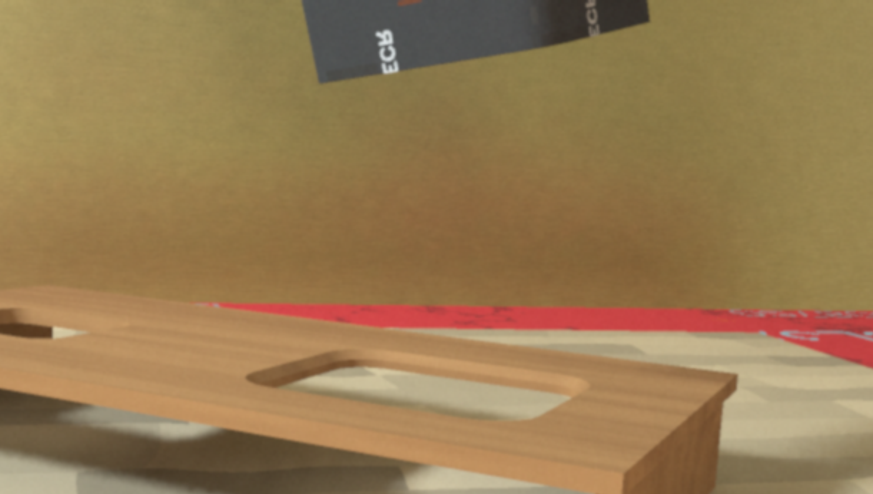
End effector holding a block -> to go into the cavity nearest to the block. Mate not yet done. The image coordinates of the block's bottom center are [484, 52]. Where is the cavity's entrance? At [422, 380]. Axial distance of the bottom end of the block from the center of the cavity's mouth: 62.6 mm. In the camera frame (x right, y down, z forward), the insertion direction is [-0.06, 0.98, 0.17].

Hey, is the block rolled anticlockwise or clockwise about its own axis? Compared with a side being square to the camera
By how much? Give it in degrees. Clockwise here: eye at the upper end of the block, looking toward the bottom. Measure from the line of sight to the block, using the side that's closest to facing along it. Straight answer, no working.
clockwise, 33°
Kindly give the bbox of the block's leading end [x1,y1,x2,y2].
[305, 19, 661, 86]
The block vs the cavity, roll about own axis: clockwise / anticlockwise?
clockwise
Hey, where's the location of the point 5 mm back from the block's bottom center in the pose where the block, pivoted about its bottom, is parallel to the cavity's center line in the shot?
[485, 23]
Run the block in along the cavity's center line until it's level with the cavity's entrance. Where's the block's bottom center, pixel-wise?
[463, 396]
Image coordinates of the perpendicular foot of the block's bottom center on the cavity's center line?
[439, 56]
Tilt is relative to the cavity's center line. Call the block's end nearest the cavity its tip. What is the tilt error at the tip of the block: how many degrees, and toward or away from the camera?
7° away from the camera
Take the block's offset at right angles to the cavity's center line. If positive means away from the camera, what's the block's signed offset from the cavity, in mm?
-13.2 mm
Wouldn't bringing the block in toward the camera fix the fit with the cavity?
No
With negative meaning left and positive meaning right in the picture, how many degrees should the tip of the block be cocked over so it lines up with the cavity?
-14°
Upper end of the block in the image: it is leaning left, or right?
left
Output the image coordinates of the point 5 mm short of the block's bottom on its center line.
[479, 24]
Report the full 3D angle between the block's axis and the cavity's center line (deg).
15°
